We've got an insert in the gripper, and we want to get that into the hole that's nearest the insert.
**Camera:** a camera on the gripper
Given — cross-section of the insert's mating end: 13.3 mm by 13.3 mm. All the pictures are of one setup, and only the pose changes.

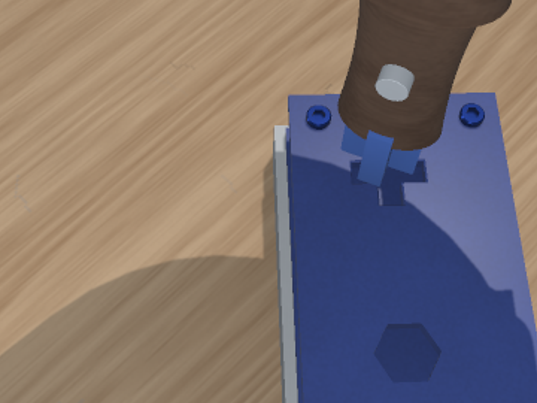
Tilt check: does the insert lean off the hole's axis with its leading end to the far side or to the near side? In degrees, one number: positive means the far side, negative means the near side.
0

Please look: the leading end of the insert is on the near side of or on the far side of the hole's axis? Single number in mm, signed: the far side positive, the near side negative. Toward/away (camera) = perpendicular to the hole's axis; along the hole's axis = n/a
-2.0

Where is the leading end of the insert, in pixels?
(379, 153)

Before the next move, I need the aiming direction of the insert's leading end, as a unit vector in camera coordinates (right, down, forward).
[-0.06, 0.46, 0.89]

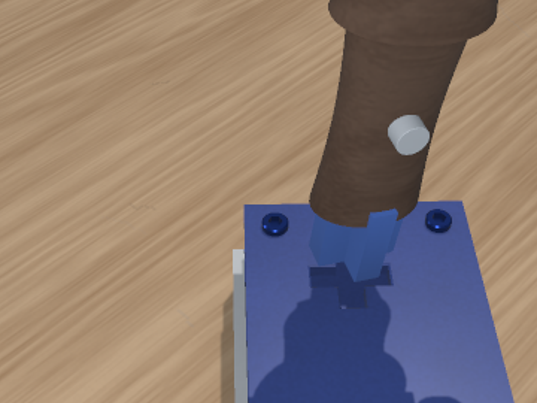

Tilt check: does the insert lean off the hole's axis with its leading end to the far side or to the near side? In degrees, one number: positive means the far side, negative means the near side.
-1

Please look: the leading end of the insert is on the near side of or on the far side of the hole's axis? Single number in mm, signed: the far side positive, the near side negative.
-2.2

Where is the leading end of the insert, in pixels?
(350, 250)

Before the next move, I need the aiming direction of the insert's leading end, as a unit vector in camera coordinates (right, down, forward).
[-0.13, 0.70, 0.70]

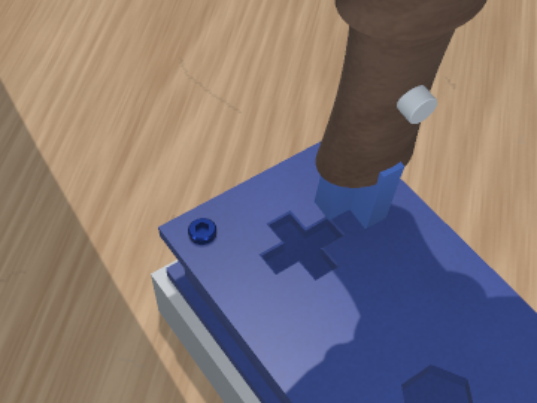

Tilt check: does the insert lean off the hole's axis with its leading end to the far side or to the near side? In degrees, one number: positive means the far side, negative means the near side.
4

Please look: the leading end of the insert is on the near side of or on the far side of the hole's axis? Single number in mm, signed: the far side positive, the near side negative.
8.4

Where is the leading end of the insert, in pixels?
(352, 196)

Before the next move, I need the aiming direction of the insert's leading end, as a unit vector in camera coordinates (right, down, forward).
[-0.12, 0.57, 0.81]

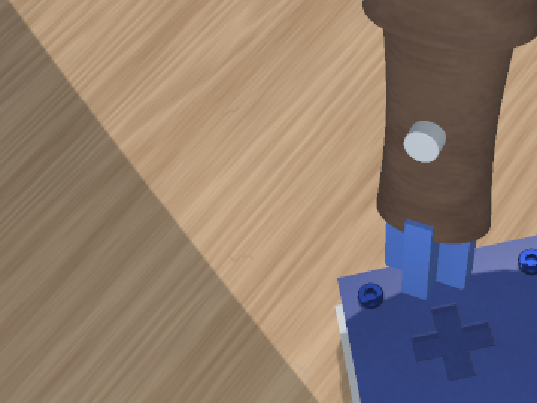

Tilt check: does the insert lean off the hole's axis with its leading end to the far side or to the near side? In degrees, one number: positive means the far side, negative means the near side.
-14

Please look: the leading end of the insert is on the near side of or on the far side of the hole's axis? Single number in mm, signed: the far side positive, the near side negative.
3.9

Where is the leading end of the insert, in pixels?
(427, 268)

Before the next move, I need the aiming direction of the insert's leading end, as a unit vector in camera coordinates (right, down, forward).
[0.03, 0.74, 0.67]
